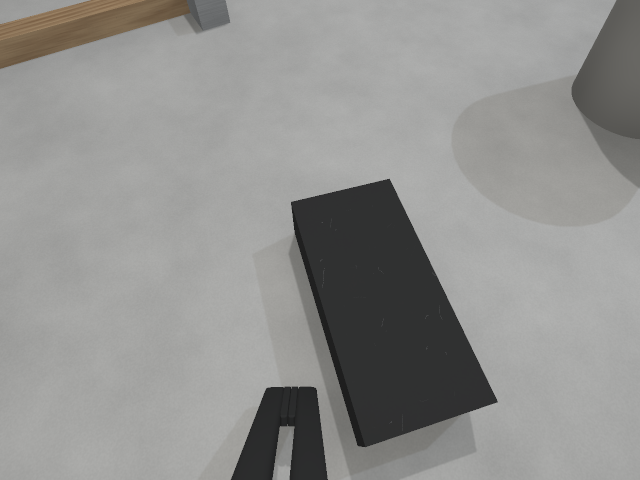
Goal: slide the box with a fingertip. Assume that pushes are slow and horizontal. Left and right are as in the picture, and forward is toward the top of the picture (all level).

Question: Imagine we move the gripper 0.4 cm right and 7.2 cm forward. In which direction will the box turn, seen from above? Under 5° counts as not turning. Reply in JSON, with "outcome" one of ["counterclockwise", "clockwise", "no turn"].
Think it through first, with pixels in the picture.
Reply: The push goes from (291, 390) to (307, 219).
In the picture, it goes mostly up.
The center of mass is at (375, 299).
The push's line passes left of the center of mass.
Pushing up, left of the center of mass, turns it clockwise.
Answer: {"outcome": "clockwise"}
